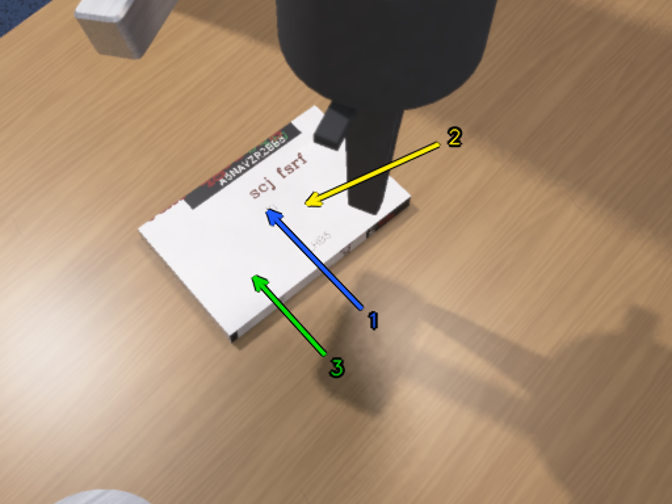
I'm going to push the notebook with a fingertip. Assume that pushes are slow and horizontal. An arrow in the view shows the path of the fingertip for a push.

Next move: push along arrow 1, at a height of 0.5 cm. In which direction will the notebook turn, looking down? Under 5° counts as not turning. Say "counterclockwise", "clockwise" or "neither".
neither
